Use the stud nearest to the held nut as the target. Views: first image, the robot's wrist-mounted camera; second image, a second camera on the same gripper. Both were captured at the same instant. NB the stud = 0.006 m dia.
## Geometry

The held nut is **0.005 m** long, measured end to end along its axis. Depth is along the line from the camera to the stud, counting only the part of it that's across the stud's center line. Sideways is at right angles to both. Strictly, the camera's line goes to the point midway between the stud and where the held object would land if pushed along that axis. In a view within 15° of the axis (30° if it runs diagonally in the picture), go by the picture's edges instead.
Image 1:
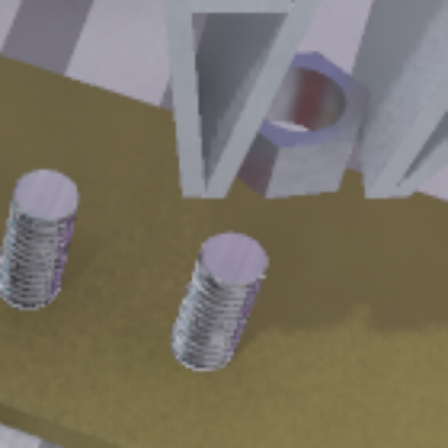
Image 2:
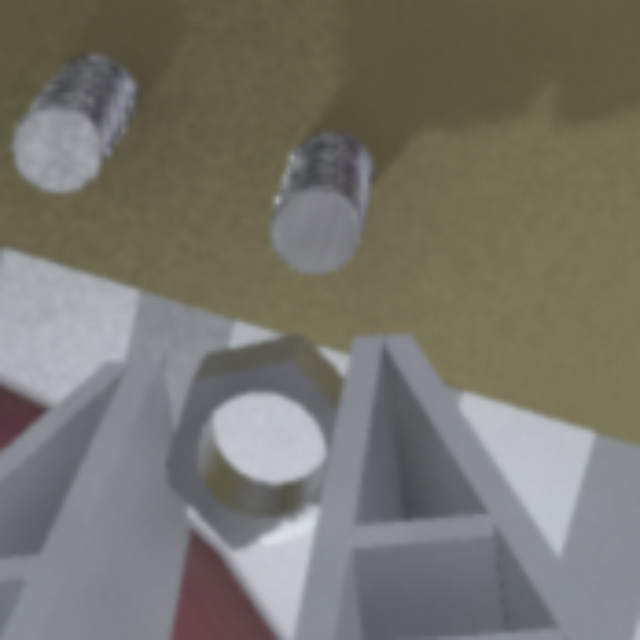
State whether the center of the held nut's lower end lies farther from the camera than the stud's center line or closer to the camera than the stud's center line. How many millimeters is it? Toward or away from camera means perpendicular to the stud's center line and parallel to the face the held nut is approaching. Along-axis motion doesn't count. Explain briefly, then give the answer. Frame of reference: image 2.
Image 2: leading end at (275, 422), stud at (315, 232)
Image 1: leading end at (282, 153), stud at (234, 257)
Let g be the gap along the axis, d the offset away from image 2's camera, and s the offset to the right in image 2
s ≈ 0.5 mm
In image 2 it looks 10.7 mm out along the axis: 0.35 g + 0.94 d = 10.7
In image 1 it looks 8.2 mm out along the axis: 0.67 g - 0.74 d + 0.03 s = 8.2
Solving: g = 17.6 mm, d = 4.8 mm
=> 4.8 mm farther
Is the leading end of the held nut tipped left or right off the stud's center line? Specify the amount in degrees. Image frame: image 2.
3° right
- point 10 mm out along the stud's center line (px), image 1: (264, 175)
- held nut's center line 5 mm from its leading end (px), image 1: (298, 99)
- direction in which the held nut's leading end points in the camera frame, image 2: [0.01, -0.11, 0.99]
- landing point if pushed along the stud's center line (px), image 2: (305, 303)
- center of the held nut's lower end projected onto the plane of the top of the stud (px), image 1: (226, 301)
